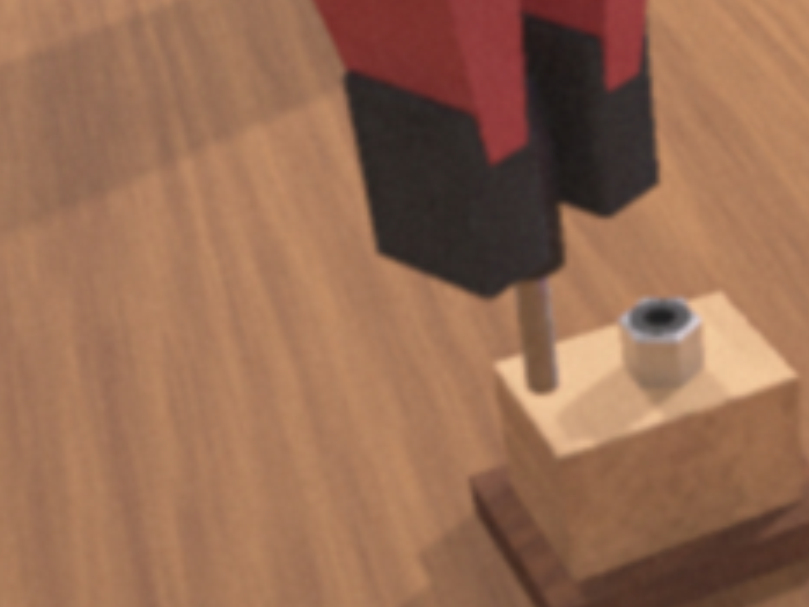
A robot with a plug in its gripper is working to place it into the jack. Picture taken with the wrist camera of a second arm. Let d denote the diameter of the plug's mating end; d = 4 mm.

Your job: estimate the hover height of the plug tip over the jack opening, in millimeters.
0

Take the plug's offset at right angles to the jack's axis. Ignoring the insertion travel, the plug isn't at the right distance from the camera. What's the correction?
Move it farther from the camera.

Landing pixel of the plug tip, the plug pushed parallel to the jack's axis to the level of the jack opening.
x=543, y=390

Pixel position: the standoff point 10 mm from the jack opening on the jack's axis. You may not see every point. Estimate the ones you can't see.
x=653, y=249

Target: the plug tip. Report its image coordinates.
x=543, y=388

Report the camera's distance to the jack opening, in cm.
23.3 cm

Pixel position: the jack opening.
x=659, y=317

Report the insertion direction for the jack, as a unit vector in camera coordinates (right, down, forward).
[0.03, 0.77, 0.63]

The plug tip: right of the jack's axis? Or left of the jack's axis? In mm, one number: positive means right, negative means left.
-15

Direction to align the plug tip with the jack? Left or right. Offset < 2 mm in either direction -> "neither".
right

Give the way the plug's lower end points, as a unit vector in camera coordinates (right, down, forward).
[0.02, 0.77, 0.64]

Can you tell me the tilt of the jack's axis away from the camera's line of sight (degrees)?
55
